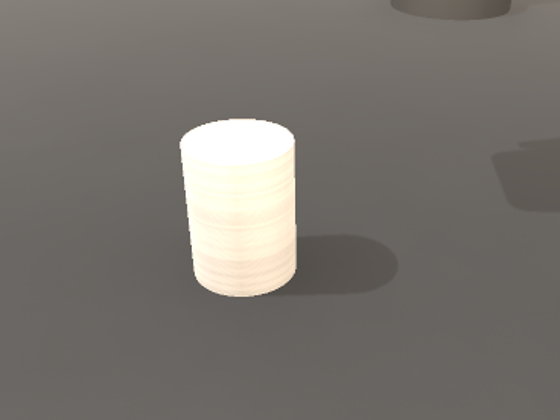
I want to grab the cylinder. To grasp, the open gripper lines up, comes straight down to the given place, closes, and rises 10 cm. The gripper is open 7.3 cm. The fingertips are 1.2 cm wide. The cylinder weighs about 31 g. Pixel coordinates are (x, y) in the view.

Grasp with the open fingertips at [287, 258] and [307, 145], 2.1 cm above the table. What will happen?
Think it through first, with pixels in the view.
Way in: clear.
The fingers overlap it by 2.2 cm from their tips.
They meet a corner or a slope.
That's too steep for friction to hold.
Answer: It slips out as the fingers close.
